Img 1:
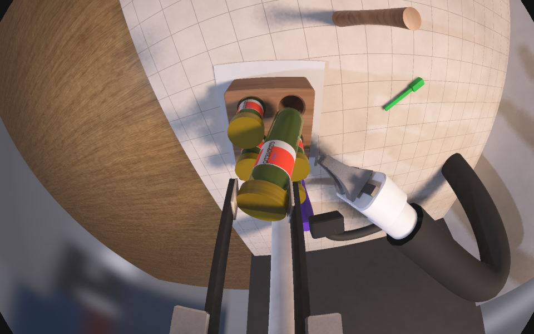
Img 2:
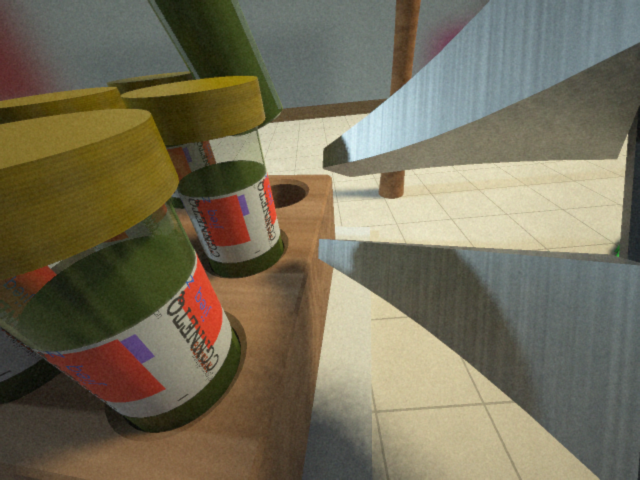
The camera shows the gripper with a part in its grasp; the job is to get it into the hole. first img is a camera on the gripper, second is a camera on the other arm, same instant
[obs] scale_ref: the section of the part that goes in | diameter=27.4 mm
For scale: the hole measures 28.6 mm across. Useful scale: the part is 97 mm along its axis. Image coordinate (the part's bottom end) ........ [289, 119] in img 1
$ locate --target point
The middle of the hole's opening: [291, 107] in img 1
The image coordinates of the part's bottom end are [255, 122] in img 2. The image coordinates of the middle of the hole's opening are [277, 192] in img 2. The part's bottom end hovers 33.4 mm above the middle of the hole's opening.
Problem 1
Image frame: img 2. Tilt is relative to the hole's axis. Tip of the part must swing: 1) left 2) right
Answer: 1

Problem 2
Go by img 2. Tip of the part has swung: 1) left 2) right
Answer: 2

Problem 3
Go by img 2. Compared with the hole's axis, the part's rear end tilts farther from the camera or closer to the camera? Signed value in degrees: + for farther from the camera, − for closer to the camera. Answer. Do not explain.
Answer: -2

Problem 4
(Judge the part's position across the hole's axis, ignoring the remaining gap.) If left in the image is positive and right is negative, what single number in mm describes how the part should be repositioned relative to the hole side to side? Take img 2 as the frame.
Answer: -3 mm

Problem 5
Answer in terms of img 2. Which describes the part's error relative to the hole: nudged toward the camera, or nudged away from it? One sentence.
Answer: It's nudged away from the camera.

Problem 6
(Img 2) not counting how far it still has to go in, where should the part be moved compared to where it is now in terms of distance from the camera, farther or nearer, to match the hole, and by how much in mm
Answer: nearer, 4 mm
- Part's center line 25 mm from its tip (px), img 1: [284, 135]
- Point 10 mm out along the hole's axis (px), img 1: [292, 111]
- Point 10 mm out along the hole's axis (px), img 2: [273, 174]
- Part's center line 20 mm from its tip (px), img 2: [230, 73]
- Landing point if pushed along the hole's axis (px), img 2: [270, 190]
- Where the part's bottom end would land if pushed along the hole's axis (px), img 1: [287, 105]

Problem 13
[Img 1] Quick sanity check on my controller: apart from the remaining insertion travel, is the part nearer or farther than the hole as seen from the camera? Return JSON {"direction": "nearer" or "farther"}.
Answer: {"direction": "nearer"}

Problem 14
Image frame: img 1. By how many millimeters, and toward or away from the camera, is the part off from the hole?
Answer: 4 mm toward the camera.
